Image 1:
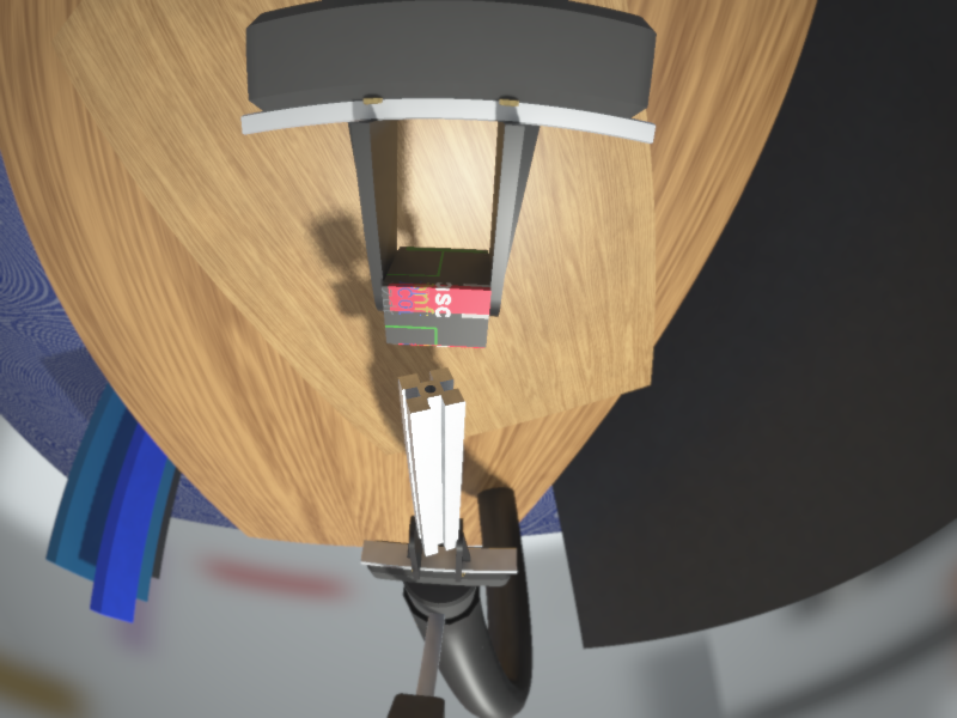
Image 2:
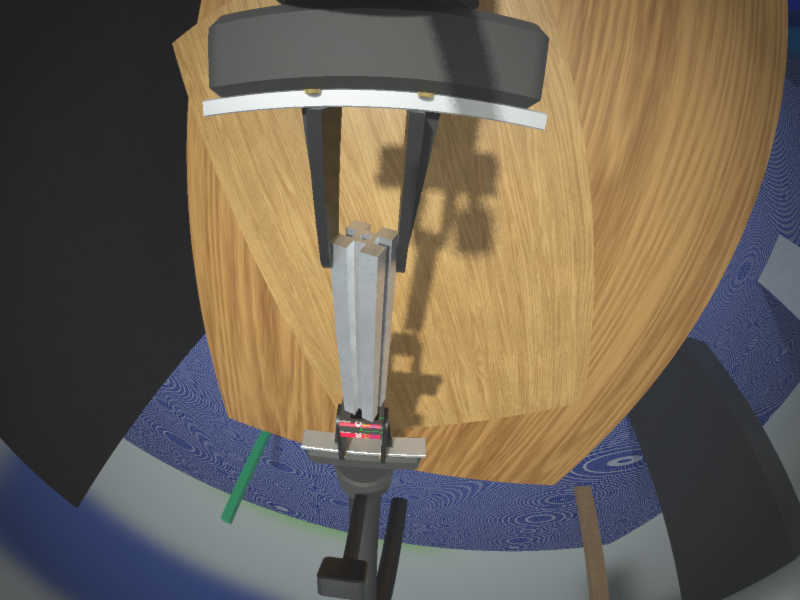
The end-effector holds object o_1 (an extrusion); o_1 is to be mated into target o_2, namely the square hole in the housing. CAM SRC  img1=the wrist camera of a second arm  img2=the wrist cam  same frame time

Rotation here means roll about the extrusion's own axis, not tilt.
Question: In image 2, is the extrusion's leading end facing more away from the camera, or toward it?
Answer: Away
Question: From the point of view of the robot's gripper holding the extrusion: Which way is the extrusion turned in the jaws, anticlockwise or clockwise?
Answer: Clockwise
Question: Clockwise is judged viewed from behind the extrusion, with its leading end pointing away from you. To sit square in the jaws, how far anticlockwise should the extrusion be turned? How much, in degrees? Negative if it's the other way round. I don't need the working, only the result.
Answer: 22
